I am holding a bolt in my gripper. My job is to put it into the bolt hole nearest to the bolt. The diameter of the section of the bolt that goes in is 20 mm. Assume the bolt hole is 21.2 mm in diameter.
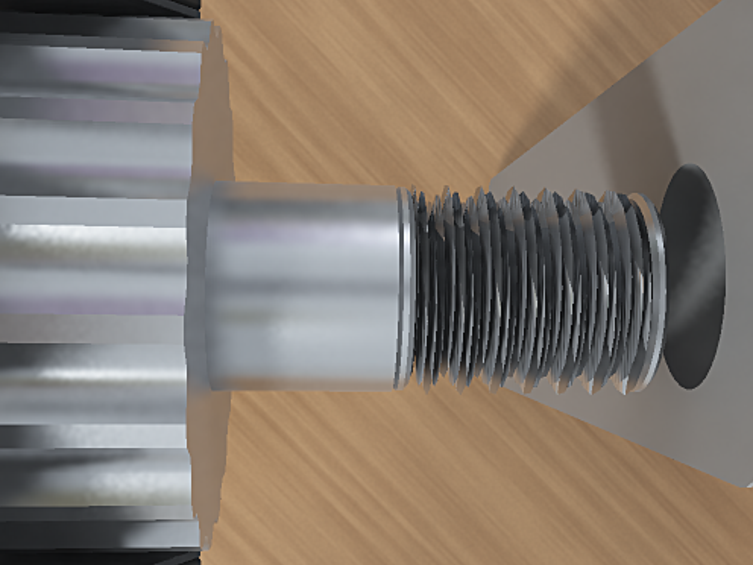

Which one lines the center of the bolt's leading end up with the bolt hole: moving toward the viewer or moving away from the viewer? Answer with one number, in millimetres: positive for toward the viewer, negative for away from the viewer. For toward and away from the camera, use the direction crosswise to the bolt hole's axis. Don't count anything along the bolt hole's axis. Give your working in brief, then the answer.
Tip at [641, 292], bolt hole at [686, 276]
Gap along the axis ≈ 3.2 mm
Pushed straight in, it lands at [673, 292]
Its miss has a component of 12.5 px away from the viewer
Scale that way ≈ 3.27 px/mm
Offset = 12.5 / 3.27 = 3.8 mm
Answer: 3.8
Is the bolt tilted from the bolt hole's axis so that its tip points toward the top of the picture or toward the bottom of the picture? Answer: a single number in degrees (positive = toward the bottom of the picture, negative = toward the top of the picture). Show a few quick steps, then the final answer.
Tip at [641, 292]
50 mm back along its center line: [109, 284]
If it were straight, that would be at [109, 292]
The difference has a component of 8.6 px toward the top of the picture
At about 10.96 px/mm, that's 8.6 / 10.96 = 0.8 mm
Its back end leans asin(0.8 / 50) = 1° that way, so its tip points toward the bottom of the picture
Answer: 1
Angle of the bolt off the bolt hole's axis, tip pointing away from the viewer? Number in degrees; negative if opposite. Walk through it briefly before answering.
If it were straight, the bolt would be seen about 74° from end-on
It's seen about 74° from end-on
Its back end leans 74 - 74 = 0°
Answer: 0
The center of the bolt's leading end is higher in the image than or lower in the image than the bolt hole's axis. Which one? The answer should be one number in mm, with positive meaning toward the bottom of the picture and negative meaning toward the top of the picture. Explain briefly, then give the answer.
Tip at [641, 292], bolt hole at [686, 276]
Gap along the axis ≈ 3.2 mm
Pushed straight in, it lands at [673, 292]
Its miss has a component of 16.0 px toward the bottom of the picture
Scale that way ≈ 10.46 px/mm
Offset = 16.0 / 10.46 = 1.5 mm
Answer: 1.5
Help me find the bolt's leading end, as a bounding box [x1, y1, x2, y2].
[617, 199, 669, 386]
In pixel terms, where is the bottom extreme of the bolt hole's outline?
[686, 388]
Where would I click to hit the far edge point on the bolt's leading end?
[617, 291]
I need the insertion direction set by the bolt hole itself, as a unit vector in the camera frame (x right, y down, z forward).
[0.99, 0.00, 0.13]
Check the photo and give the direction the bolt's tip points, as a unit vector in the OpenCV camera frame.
[0.99, 0.02, 0.13]
